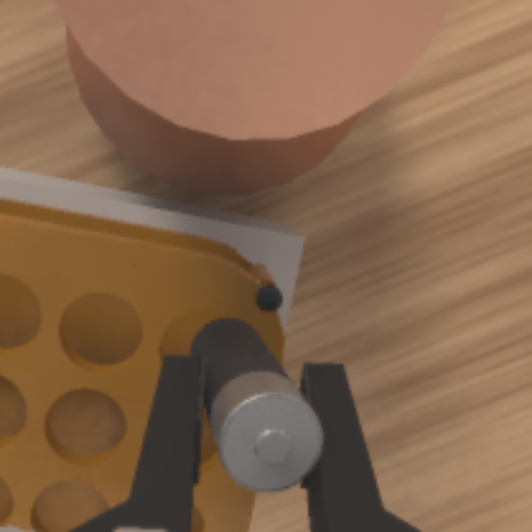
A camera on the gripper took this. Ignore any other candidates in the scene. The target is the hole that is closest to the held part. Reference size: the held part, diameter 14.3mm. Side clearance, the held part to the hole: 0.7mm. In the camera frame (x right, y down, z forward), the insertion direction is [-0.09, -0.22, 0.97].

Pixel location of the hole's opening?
x=200, y=350
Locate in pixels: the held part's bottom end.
x=226, y=353
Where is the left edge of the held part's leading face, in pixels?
x=189, y=355
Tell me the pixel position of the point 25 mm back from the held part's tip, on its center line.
x=245, y=391
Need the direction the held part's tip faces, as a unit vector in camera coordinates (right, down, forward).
[-0.18, -0.23, 0.96]
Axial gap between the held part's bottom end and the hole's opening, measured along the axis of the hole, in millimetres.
Hard to tell from nearly end-on: about 0 to 14 mm. A side view would settle it.
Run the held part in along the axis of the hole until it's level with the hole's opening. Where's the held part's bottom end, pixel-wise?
x=226, y=352
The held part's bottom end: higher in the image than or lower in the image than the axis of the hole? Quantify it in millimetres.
0.5 mm lower
